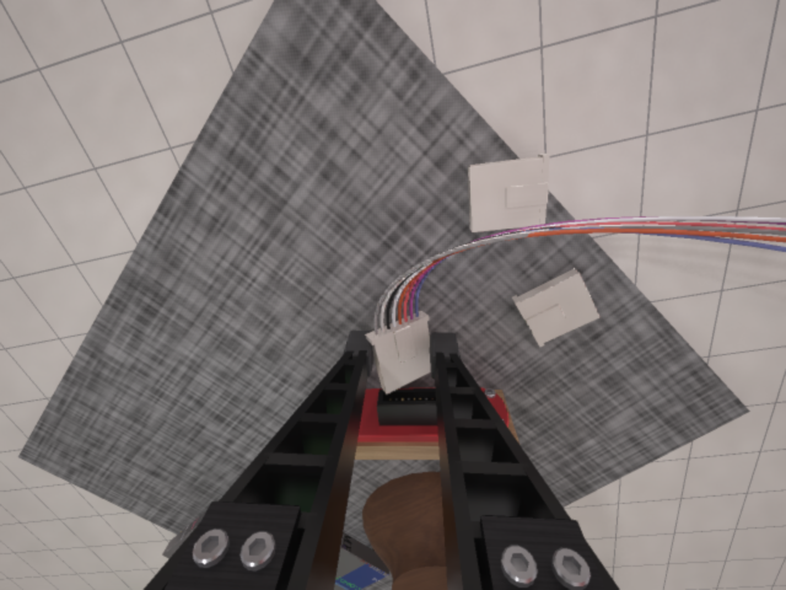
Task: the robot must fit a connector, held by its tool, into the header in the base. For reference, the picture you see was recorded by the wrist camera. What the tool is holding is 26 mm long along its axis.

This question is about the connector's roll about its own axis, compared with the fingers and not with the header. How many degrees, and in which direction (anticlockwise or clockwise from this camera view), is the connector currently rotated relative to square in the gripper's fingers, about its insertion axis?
30.5°, anticlockwise
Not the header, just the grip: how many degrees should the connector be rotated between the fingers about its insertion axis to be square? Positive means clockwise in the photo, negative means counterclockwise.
30.5°
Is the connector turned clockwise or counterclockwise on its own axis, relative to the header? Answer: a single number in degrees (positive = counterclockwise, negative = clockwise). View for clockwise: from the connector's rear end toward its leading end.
30.5
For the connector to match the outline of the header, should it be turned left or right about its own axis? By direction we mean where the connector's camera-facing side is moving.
Left
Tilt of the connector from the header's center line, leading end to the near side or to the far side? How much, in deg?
Near side, 0.4 degrees
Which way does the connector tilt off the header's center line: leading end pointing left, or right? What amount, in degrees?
Right, 6.7 degrees
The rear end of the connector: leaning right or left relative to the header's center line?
Left
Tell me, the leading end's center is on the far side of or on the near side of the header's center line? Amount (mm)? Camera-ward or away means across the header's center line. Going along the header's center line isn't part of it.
Far side, 1.9 mm
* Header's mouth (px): (411, 396)
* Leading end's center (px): (409, 378)
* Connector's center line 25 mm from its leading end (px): (398, 326)
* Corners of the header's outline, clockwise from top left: (383, 392), (439, 391), (440, 400), (382, 401)
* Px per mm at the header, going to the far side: 1.7
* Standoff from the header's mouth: 7.5 mm
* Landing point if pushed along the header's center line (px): (409, 393)
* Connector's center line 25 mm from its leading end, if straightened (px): (405, 326)
